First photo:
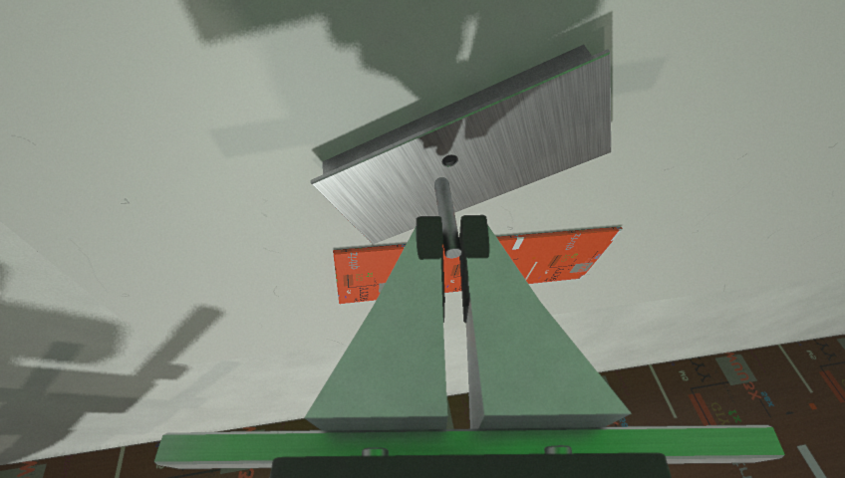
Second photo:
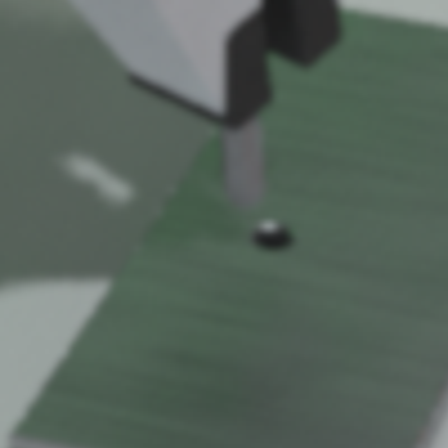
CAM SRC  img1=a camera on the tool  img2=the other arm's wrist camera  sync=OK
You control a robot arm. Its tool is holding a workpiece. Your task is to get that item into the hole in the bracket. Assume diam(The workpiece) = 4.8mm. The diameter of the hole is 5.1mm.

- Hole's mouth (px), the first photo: [450, 160]
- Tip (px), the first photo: [440, 179]
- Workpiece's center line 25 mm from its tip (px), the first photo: [451, 244]
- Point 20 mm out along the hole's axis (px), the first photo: [464, 208]
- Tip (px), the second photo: [246, 203]
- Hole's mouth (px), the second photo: [273, 236]
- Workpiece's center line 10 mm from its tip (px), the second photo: [240, 134]
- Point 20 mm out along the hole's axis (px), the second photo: [270, 95]
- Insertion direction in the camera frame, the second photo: [-0.01, 0.82, 0.58]
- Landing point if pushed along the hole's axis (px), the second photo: [247, 254]
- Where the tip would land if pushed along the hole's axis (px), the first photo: [436, 162]
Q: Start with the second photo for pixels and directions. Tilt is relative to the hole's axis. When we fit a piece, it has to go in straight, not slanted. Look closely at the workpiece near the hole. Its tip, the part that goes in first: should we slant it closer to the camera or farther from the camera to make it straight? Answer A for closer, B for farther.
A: A
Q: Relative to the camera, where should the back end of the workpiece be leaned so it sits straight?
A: Away from the camera
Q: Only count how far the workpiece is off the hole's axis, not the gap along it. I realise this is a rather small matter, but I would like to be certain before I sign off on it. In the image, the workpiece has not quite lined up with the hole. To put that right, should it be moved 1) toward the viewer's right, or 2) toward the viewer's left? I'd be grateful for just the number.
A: 1
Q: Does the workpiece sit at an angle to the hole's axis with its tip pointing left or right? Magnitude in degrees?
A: Right, 2.7°
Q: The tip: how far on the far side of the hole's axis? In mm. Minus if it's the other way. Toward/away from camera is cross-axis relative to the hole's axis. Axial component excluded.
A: -3.4
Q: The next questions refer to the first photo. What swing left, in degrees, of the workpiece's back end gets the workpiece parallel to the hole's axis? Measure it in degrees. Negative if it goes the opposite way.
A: -4.2
